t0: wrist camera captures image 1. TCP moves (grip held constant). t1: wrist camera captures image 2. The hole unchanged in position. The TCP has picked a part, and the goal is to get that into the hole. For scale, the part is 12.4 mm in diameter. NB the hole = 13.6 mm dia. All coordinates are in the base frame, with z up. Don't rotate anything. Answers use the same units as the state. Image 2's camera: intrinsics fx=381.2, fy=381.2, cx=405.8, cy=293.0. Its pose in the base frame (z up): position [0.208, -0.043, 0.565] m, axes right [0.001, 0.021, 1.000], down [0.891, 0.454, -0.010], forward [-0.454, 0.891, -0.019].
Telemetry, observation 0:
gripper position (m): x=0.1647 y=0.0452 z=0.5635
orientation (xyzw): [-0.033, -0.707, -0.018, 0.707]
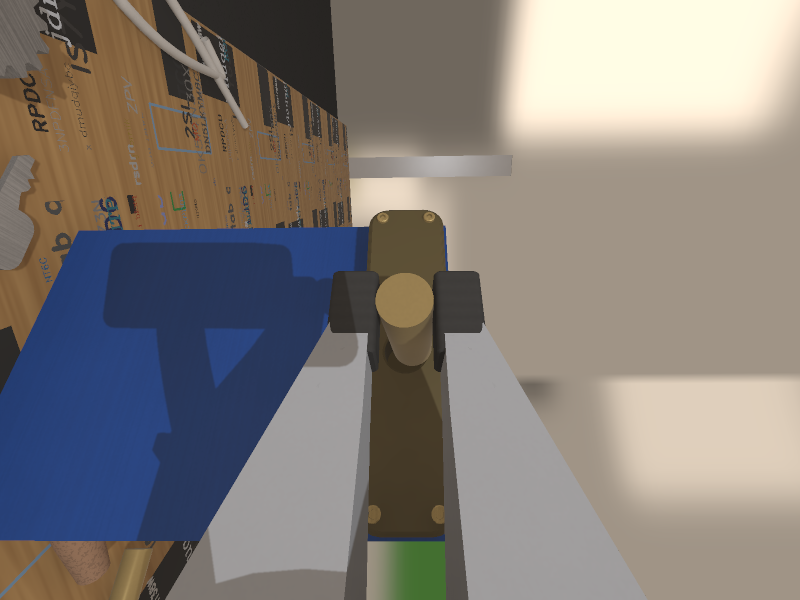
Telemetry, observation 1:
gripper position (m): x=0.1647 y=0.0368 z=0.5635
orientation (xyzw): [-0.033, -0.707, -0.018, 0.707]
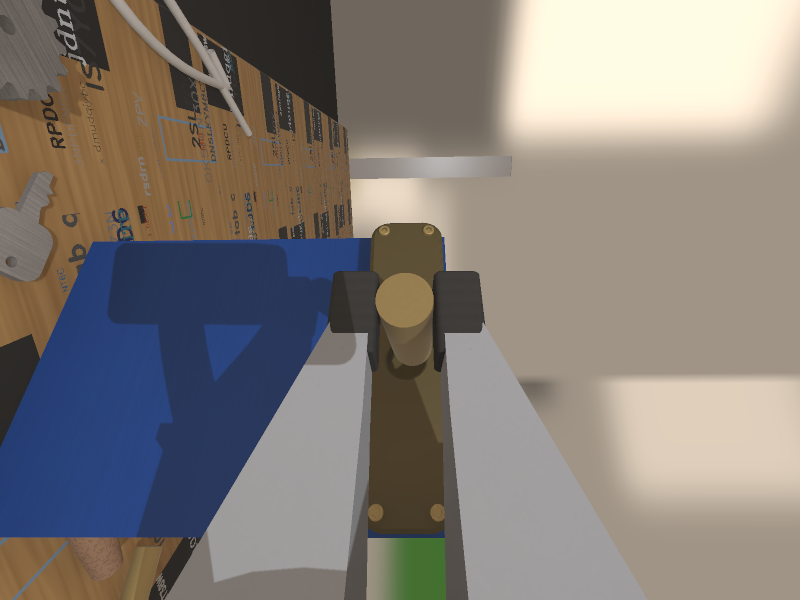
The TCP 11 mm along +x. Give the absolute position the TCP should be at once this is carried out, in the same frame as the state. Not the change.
x=0.1757 y=0.0368 z=0.5635

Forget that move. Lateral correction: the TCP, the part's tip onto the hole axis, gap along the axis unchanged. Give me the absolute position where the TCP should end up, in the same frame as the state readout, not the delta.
x=0.1654 y=0.0368 z=0.5613
